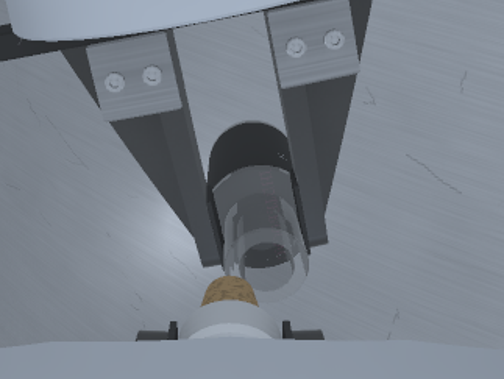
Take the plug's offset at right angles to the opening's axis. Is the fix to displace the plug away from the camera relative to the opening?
Yes
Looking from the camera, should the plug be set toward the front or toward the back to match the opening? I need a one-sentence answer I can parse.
It should be set toward the back.
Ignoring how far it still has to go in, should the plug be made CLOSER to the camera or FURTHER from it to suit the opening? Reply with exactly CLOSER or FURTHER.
FURTHER
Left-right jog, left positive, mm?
-8 mm
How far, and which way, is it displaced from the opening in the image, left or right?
8 mm left
